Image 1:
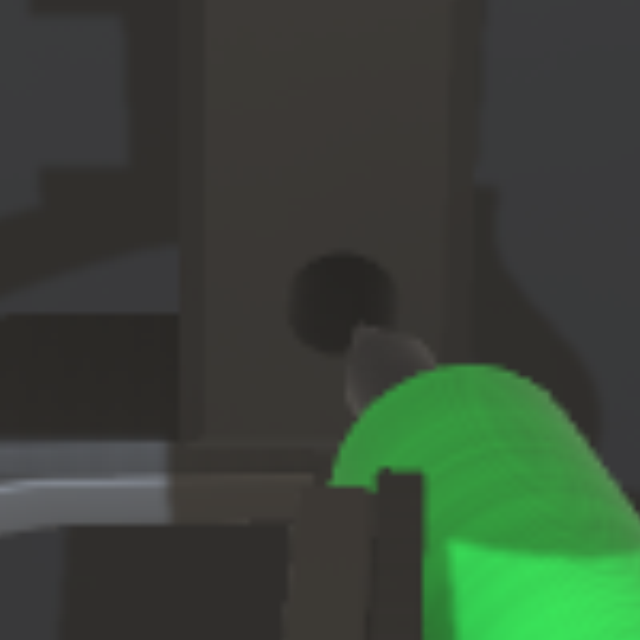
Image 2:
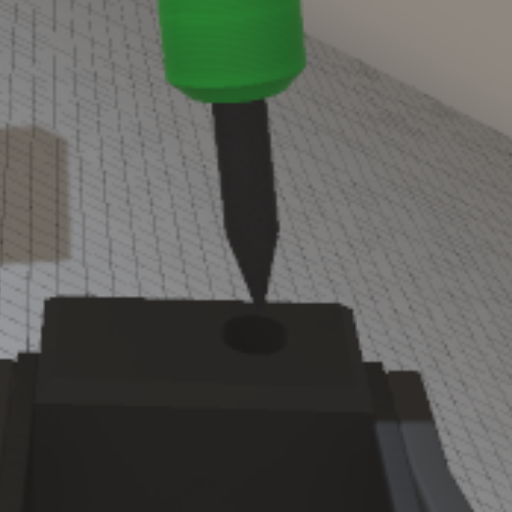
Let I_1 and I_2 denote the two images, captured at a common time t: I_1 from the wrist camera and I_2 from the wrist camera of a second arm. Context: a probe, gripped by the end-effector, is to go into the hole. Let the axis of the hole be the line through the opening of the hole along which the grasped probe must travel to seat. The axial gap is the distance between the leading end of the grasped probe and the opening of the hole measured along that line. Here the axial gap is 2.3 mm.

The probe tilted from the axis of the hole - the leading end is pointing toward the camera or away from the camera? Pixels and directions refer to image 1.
away
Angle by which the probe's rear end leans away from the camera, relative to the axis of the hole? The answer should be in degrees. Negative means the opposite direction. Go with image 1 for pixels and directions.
-9.0
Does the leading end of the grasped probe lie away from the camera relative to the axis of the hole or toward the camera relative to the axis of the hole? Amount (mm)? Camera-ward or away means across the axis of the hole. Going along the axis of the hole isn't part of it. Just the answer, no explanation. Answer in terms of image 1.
0 mm
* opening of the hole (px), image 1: [342, 305]
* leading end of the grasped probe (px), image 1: [361, 331]
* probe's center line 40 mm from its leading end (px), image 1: [532, 613]
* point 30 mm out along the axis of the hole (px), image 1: [324, 581]
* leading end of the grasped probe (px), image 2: [260, 308]
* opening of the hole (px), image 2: [254, 334]
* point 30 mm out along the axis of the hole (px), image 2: [274, 62]
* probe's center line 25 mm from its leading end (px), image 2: [235, 65]
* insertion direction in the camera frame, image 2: [-0.03, 0.91, 0.41]
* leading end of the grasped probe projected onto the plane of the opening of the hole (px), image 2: [258, 328]
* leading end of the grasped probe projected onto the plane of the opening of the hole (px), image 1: [362, 312]
